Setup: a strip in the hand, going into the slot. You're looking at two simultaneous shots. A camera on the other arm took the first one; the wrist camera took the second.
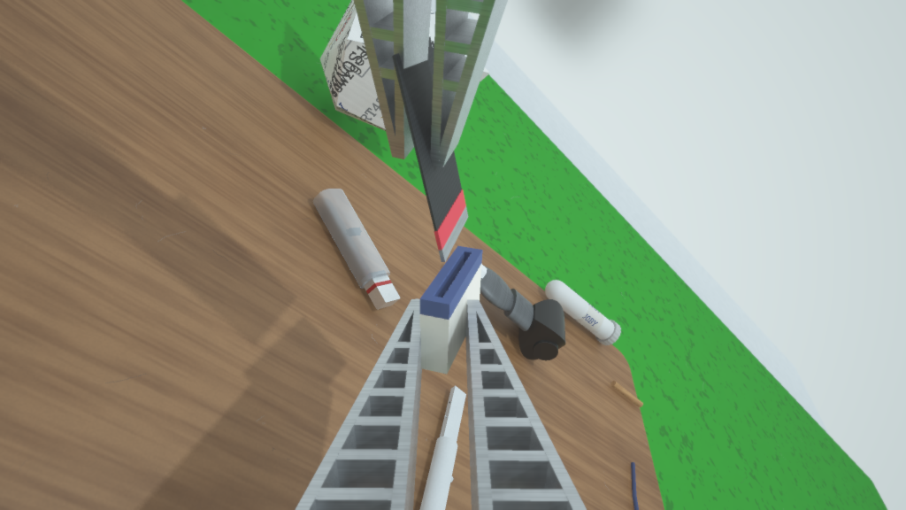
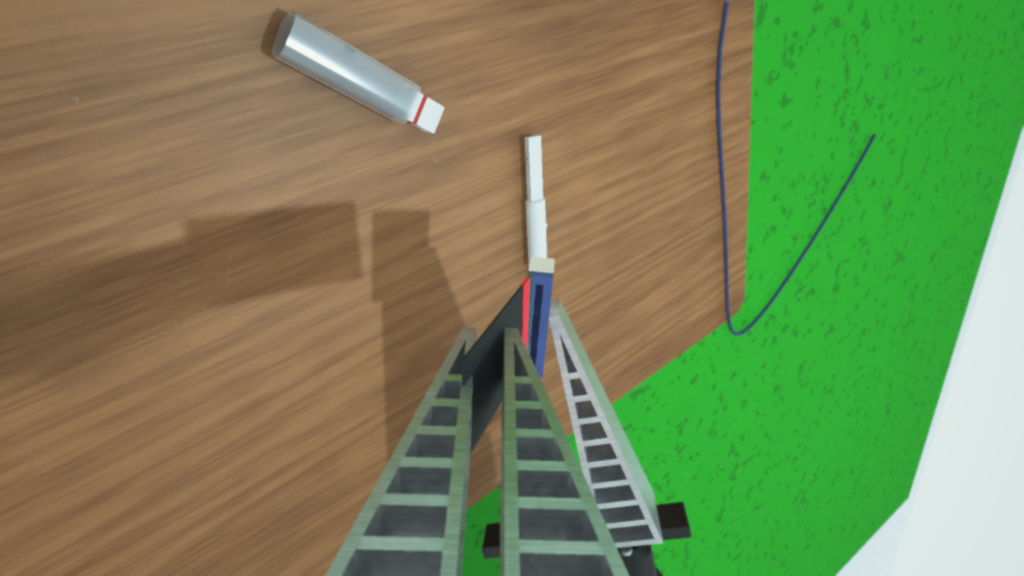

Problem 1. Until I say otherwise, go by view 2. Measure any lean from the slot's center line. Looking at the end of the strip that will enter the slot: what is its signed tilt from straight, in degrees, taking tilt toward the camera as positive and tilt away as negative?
6.5°
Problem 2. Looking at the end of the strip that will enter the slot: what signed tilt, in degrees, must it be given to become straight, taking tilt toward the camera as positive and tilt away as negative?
-6.5°
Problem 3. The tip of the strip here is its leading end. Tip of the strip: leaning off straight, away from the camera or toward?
Toward
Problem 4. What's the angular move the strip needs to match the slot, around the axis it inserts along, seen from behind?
2.1 degrees clockwise
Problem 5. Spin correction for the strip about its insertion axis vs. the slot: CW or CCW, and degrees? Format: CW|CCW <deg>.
CW 2.1
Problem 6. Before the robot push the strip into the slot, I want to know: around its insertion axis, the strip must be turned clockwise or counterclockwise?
Clockwise
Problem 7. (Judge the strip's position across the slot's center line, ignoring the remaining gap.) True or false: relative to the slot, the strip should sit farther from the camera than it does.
True
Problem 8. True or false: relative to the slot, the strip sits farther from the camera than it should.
False
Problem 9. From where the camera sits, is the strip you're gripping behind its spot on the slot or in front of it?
In front
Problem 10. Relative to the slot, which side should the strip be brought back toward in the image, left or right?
Right
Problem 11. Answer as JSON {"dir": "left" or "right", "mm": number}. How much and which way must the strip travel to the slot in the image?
{"dir": "right", "mm": 2}
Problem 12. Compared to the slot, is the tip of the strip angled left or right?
Right.
